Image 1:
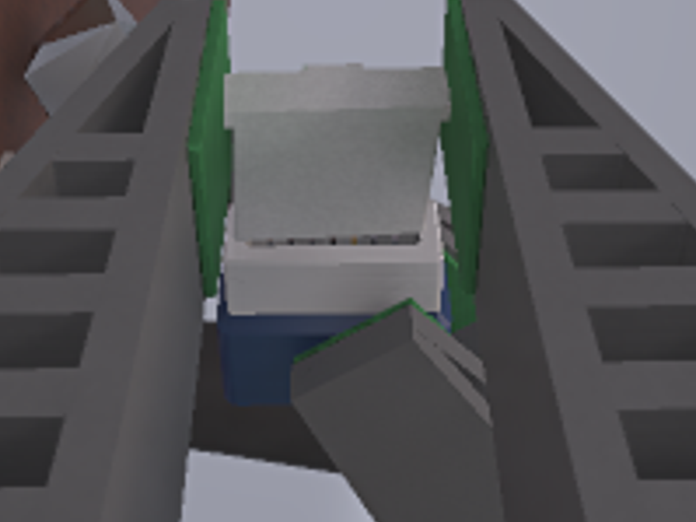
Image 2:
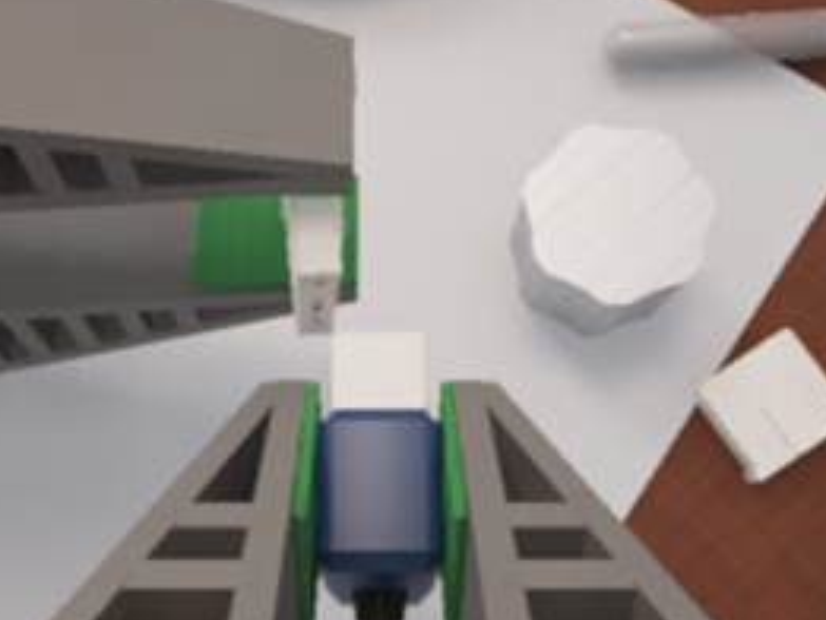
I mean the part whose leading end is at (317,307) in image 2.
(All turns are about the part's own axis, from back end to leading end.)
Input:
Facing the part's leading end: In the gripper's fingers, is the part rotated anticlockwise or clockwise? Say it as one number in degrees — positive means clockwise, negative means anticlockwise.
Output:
5.3
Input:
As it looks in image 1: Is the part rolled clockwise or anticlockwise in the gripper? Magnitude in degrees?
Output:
anticlockwise, 5.3°
